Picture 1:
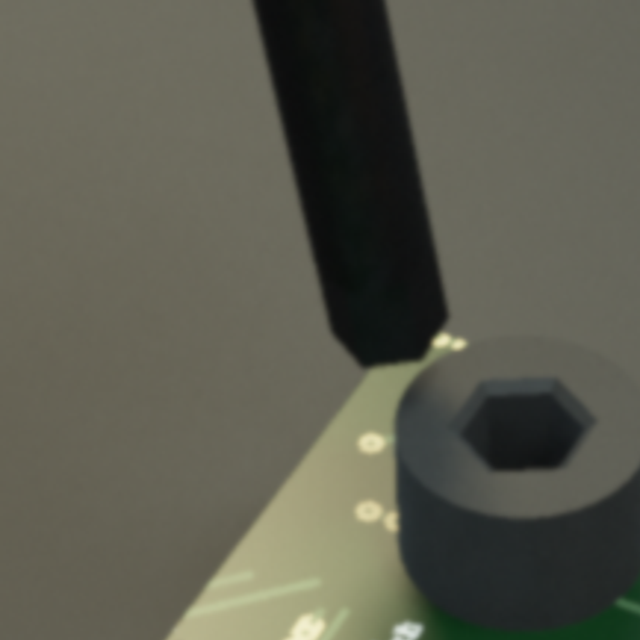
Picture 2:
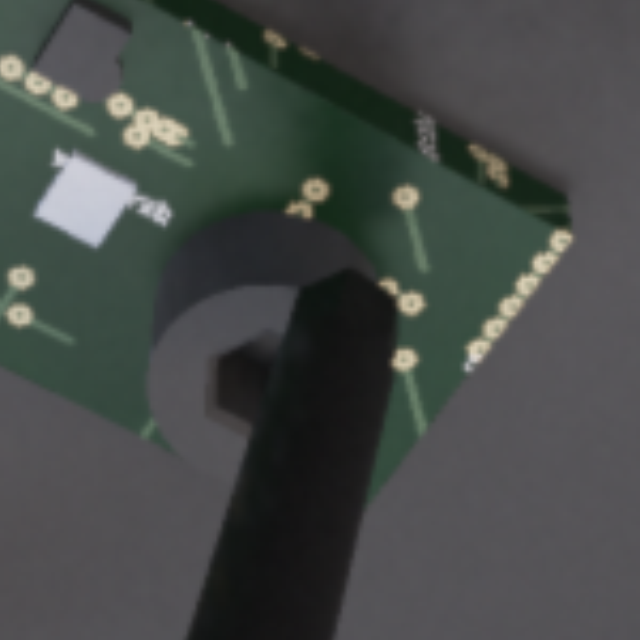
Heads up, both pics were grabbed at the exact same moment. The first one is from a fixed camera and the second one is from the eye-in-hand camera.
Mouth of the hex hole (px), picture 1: [522, 424]
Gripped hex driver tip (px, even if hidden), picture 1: [391, 329]
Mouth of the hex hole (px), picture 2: [267, 388]
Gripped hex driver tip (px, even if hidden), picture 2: [348, 317]
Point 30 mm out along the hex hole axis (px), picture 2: [260, 602]
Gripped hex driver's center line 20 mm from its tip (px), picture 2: [319, 425]
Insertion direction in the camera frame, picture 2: [0.02, -0.57, 0.82]
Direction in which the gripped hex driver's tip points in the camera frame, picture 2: [0.13, -0.46, 0.88]
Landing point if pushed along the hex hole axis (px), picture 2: [348, 288]
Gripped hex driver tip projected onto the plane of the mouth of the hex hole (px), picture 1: [392, 372]
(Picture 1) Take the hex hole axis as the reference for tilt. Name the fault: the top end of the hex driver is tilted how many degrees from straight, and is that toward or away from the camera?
7 degrees toward the camera
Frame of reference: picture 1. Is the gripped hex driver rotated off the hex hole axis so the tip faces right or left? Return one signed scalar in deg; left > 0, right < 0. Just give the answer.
-7
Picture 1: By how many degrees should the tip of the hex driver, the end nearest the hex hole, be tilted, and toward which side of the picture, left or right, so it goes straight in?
7° to the left
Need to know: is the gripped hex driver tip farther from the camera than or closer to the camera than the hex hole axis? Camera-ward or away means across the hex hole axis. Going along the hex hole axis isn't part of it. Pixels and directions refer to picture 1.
Farther
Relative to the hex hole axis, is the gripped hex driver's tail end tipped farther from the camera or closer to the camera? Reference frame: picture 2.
Closer
